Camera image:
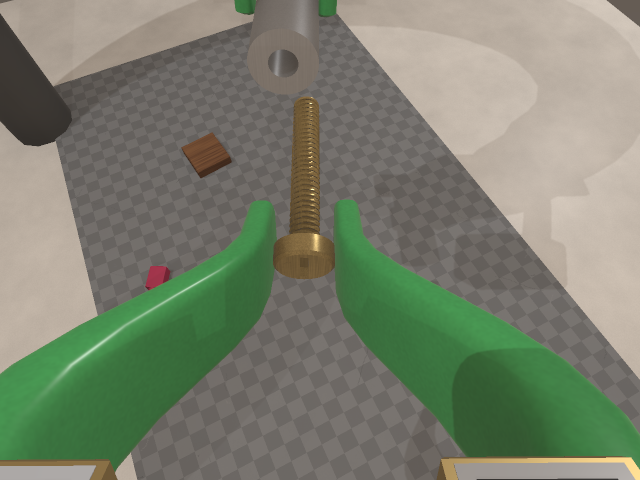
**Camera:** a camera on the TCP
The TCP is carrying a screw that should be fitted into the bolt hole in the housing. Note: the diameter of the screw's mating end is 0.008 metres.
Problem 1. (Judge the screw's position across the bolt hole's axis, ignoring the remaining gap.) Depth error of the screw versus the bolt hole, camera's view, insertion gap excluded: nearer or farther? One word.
farther

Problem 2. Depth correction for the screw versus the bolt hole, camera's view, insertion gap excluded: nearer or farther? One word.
nearer

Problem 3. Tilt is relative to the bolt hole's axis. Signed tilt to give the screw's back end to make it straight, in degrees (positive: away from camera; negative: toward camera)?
-5°

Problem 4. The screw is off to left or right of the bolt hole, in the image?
Right

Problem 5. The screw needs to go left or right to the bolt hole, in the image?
Left
